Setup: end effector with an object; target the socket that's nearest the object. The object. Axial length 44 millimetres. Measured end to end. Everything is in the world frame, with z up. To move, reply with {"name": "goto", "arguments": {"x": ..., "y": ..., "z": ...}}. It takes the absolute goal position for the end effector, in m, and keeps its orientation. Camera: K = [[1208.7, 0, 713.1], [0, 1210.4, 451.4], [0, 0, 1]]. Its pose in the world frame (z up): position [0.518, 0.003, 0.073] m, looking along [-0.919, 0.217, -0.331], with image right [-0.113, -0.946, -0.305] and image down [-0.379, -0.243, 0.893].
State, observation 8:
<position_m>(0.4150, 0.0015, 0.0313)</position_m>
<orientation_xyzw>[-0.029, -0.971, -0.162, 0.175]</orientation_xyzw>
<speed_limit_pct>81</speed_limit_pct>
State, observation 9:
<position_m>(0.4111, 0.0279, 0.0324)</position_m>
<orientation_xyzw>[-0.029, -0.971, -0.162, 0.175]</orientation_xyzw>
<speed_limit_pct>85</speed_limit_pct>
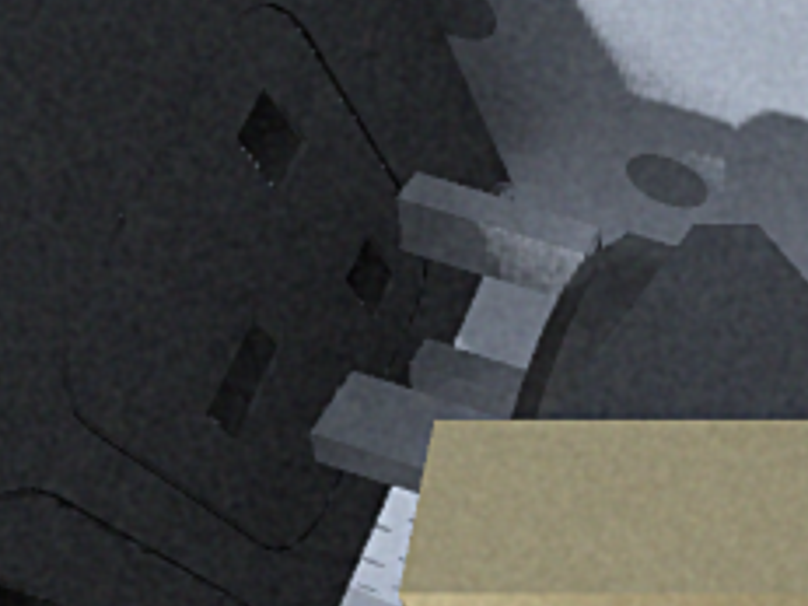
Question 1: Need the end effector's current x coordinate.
0.4111 m
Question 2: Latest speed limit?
85%
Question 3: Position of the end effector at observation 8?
(0.4150, 0.0015, 0.0313)
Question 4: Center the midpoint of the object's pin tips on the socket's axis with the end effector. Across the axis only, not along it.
{"name": "goto", "arguments": {"x": 0.4211, "y": 0.0279, "z": 0.0330}}
